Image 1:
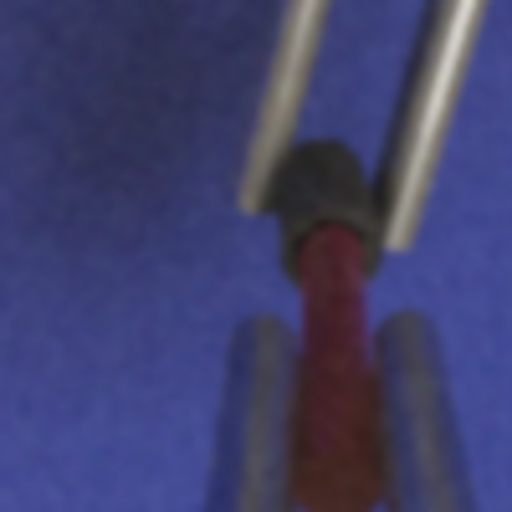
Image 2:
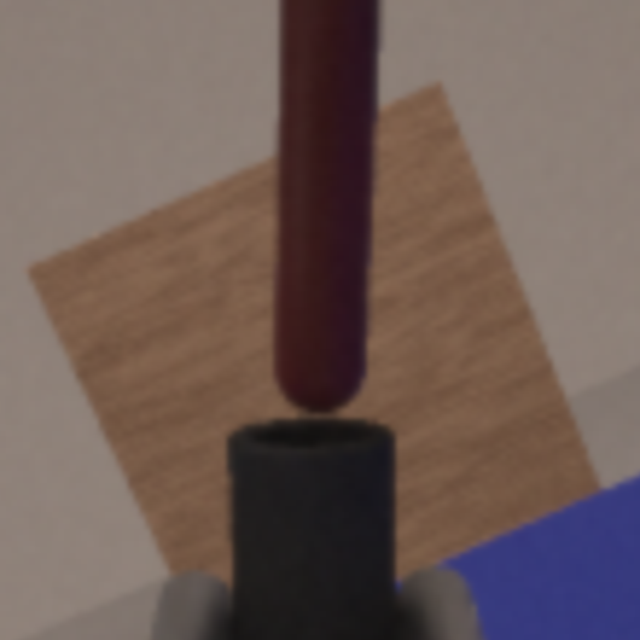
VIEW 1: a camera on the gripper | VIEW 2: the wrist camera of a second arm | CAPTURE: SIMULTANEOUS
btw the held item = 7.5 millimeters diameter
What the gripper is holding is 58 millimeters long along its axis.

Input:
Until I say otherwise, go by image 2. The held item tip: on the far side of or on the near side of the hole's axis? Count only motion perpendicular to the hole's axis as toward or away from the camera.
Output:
Near side
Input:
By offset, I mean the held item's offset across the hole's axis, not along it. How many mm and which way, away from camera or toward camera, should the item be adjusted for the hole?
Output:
2.3 mm away from the camera.
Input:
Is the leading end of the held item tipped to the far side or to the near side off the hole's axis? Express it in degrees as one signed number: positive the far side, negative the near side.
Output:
1
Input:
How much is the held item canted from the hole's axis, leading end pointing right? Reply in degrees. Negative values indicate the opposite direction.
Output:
-3
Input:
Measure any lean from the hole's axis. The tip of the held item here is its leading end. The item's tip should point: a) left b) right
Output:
b
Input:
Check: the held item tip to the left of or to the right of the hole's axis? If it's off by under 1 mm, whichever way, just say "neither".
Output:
neither
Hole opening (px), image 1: [331, 255]
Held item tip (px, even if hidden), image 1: [332, 245]
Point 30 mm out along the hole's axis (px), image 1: [346, 365]
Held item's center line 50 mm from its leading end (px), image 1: [338, 443]
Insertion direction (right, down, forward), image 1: [-0.07, -0.44, 0.90]
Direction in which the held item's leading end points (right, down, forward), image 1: [-0.03, -0.41, 0.91]
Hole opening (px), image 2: [311, 432]
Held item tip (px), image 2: [318, 412]
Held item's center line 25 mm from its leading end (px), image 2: [328, 85]
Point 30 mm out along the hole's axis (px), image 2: [302, 47]
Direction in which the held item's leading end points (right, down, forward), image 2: [-0.02, 0.96, 0.29]
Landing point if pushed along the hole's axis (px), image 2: [318, 438]
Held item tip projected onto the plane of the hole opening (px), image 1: [331, 238]
